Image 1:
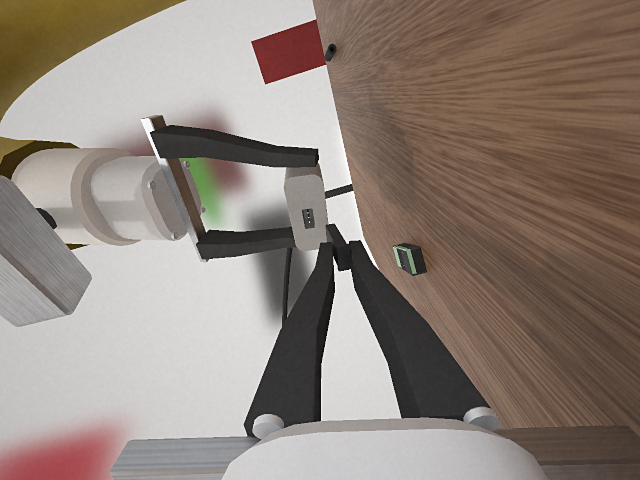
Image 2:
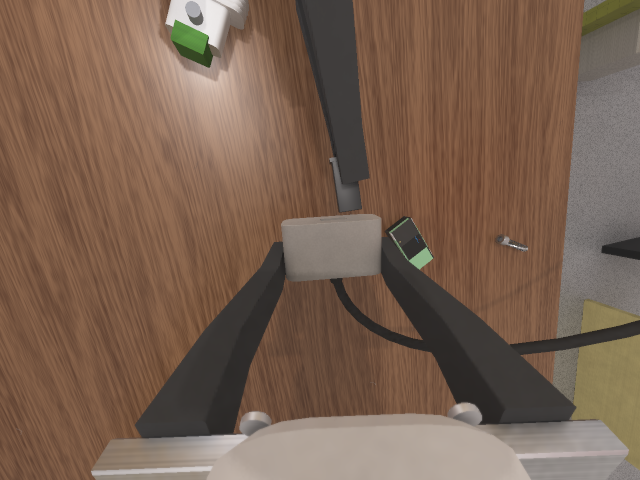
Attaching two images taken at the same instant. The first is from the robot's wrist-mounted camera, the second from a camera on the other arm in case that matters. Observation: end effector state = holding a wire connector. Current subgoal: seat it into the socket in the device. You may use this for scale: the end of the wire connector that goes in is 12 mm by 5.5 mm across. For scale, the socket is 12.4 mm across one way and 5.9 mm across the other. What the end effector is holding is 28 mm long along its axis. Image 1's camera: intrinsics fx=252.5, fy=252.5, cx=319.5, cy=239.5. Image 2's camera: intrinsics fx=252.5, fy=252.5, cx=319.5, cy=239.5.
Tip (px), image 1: (330, 233)
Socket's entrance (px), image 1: (308, 218)
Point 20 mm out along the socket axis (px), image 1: (310, 239)
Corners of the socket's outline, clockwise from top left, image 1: (301, 209), (312, 208), (315, 227), (305, 229)
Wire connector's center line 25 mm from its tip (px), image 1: (342, 256)
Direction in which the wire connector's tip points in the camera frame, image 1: [-0.19, -0.46, 0.87]
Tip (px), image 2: (350, 211)
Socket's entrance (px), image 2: (333, 219)
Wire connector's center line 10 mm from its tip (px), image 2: (347, 191)
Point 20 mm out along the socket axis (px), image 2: (331, 175)
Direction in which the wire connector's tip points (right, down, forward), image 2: [0.16, 0.98, 0.10]
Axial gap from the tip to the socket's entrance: 1.8 mm
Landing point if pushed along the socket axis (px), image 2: (350, 214)
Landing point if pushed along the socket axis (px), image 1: (330, 231)
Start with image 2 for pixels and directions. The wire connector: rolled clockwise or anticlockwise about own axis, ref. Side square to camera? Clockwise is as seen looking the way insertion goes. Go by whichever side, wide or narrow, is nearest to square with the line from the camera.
Anticlockwise
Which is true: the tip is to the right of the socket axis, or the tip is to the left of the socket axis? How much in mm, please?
Right, 8.4 mm
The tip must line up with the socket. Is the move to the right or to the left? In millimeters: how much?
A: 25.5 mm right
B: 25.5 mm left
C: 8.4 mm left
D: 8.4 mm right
C
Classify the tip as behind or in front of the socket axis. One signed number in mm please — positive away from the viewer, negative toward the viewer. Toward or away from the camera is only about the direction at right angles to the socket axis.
12.5
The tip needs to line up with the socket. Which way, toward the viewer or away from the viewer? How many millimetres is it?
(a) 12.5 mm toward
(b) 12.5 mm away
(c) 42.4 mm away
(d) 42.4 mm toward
a
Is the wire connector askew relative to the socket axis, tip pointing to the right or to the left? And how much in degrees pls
Right, 6°
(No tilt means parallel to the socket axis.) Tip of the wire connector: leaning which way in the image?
Right
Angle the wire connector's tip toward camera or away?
away
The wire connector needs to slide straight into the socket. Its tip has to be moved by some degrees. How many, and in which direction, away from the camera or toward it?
7 degrees, away from the camera.
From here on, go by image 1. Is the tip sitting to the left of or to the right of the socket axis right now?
Right
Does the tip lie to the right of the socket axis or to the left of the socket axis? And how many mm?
Right, 11.1 mm
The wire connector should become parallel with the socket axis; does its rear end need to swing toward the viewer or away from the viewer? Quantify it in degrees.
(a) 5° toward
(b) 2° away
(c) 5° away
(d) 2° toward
c
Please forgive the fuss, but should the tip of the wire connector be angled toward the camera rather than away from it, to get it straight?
Yes
